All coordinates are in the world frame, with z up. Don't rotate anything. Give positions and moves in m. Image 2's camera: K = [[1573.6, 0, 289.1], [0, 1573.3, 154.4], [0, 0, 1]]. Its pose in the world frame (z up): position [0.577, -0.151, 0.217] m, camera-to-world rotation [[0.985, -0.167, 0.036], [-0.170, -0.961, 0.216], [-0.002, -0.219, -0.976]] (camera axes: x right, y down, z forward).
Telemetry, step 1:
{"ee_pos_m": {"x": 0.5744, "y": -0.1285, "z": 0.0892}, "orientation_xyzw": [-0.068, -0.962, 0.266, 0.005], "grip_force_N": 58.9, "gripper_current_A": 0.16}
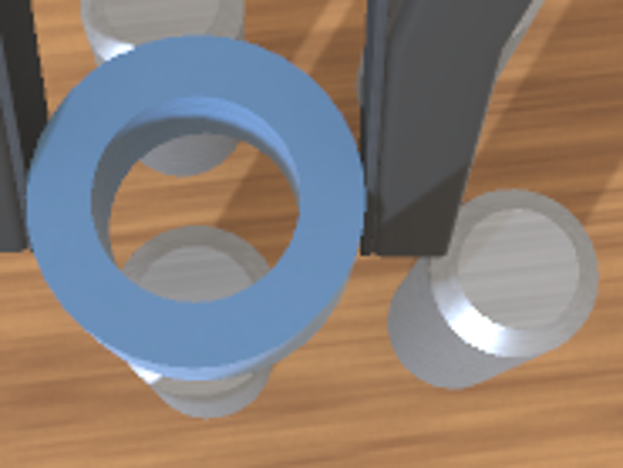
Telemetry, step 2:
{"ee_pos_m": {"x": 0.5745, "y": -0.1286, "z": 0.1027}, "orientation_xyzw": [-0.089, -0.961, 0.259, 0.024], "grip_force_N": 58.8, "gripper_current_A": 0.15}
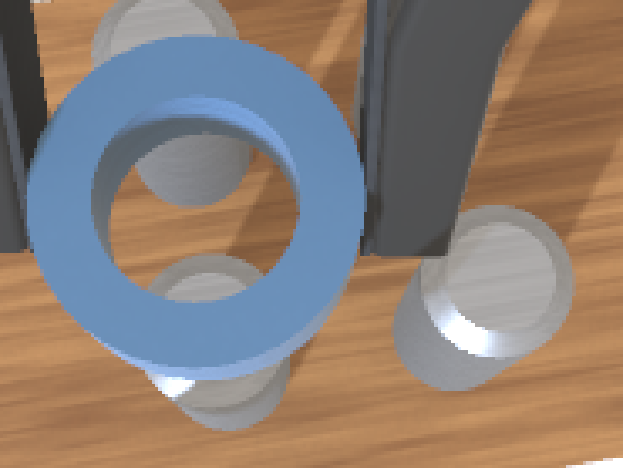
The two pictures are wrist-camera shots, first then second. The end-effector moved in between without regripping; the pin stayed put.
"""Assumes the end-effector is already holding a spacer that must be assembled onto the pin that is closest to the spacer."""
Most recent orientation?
[-0.089, -0.961, 0.259, 0.024]

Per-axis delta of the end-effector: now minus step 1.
{"x": 0.0001, "y": -0.0001, "z": 0.0135}
